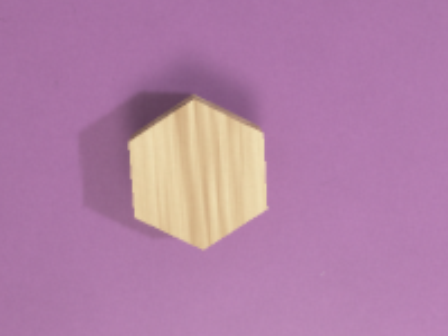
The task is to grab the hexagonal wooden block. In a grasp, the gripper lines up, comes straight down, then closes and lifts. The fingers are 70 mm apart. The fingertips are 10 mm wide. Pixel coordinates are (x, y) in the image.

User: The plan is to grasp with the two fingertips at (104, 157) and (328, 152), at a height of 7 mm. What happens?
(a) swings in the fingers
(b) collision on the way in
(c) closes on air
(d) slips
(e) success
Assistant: e
